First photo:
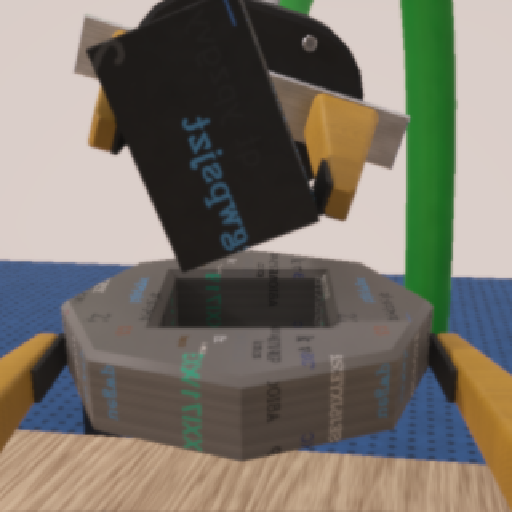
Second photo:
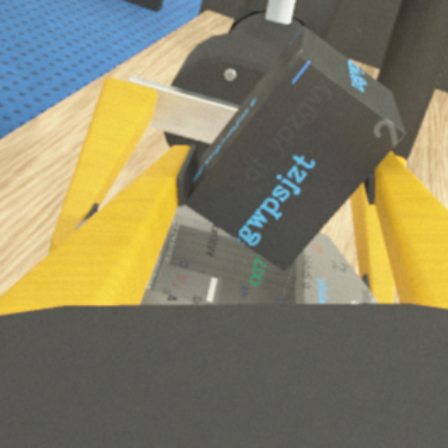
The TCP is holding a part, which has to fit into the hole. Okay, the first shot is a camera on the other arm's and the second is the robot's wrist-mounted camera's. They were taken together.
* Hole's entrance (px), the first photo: (246, 295)
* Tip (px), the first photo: (253, 231)
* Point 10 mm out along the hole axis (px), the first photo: (245, 254)
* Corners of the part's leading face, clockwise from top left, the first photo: (196, 240), (314, 195), (320, 221), (182, 273)
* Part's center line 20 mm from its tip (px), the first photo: (219, 147)
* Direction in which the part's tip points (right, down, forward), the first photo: [0.36, 0.88, 0.32]
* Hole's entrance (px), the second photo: (231, 265)
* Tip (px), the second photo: (240, 209)
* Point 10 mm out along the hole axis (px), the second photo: (241, 233)
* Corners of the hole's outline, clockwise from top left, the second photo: (176, 217), (298, 249), (297, 322), (150, 285)
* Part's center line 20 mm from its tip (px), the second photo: (285, 155)
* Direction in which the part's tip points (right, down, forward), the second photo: [-0.60, 0.74, 0.29]
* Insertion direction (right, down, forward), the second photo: [-0.28, 0.91, 0.29]
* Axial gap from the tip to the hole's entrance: 15.8 mm
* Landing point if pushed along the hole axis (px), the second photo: (226, 260)
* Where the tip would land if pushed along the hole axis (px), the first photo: (253, 298)

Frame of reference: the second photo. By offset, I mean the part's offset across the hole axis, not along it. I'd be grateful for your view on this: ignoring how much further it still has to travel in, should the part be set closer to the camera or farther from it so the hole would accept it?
closer

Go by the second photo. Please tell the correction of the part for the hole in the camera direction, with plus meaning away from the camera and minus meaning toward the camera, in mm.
-2.0 mm

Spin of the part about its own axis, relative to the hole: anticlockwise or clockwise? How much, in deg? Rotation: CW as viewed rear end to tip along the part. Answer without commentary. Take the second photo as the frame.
0 deg

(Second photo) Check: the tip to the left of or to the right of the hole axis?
Left

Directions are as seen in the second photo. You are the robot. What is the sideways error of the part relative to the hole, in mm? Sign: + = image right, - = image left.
-1.9 mm

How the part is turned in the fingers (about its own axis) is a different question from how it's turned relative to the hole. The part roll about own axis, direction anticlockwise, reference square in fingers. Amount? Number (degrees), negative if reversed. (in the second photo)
-2

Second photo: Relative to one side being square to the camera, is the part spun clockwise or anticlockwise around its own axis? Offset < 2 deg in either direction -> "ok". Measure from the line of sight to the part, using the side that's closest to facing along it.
Anticlockwise

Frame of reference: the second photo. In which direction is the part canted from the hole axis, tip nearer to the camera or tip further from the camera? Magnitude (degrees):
1 deg further
